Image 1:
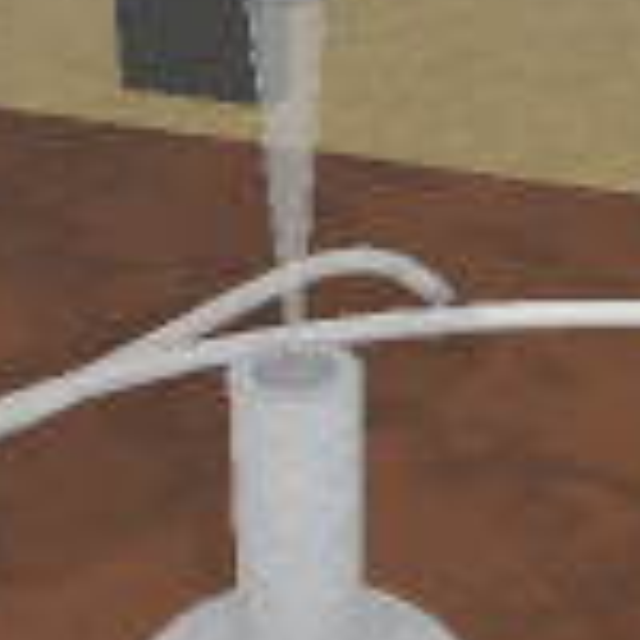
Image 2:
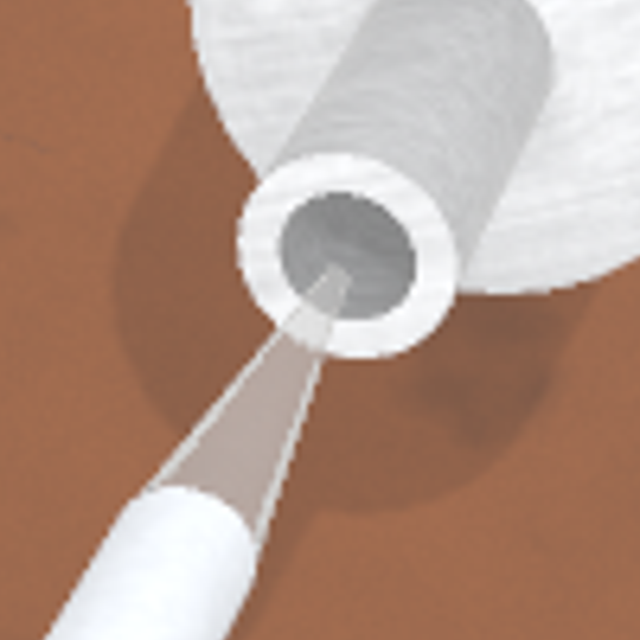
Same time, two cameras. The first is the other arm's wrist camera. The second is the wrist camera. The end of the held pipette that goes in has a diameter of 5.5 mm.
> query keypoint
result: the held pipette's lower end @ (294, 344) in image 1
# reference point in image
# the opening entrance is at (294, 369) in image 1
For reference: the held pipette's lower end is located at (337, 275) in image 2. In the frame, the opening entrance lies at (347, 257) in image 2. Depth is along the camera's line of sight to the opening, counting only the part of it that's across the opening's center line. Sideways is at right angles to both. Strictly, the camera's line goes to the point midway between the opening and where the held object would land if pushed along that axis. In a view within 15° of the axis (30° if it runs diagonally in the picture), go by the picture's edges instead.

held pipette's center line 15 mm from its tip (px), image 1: (289, 168)
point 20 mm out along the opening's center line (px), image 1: (289, 134)
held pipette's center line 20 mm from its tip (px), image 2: (238, 456)
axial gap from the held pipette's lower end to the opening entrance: 2 mm
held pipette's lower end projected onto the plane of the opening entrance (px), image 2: (347, 257)
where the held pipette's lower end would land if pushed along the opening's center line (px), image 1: (294, 369)

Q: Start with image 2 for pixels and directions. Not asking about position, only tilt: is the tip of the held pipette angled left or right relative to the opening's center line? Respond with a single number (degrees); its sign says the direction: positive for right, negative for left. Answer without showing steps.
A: 0

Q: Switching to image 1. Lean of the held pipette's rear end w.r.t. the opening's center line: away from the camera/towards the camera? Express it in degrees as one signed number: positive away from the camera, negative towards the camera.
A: 0
